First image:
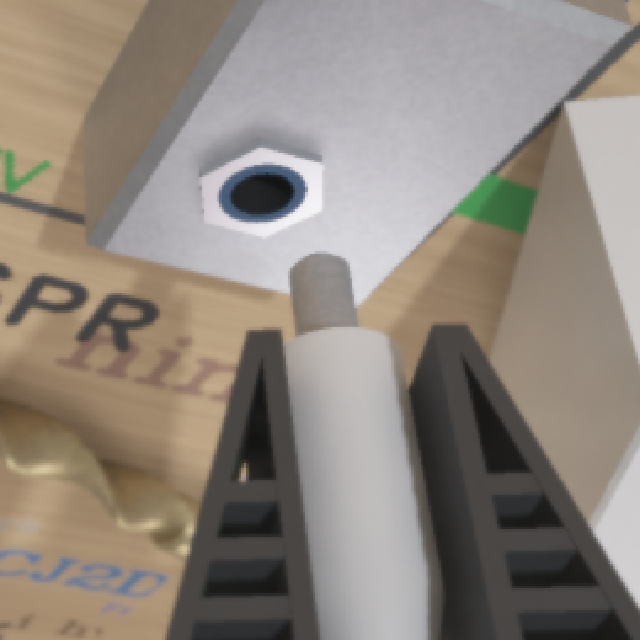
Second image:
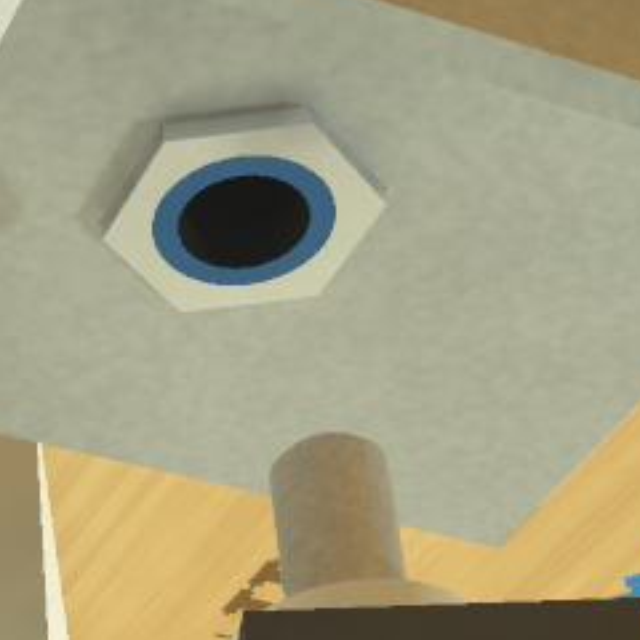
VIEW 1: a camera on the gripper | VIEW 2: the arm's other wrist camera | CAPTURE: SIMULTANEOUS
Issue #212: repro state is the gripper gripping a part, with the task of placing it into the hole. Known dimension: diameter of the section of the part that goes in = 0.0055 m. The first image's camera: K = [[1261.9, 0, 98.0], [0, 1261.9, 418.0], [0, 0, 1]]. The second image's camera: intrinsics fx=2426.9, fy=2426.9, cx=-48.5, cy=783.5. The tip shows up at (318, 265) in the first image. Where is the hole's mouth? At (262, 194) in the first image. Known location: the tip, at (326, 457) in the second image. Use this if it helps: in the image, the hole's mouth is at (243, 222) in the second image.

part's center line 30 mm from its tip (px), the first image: (361, 568)
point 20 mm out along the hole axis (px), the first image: (282, 366)
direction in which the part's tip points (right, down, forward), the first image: [-0.02, -0.86, 0.52]
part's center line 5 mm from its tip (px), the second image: (339, 545)
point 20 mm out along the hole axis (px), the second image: (284, 567)
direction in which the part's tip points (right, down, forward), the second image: [-0.03, -0.86, 0.51]
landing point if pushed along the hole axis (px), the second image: (302, 274)
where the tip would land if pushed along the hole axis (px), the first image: (304, 171)
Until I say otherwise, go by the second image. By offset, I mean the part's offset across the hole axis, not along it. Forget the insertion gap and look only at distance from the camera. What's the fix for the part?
Move it toward the camera.
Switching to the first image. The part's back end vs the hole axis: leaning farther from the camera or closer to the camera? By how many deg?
closer, 0.4 degrees
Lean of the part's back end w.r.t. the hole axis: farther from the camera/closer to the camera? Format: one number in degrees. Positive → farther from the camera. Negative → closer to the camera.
-0.4
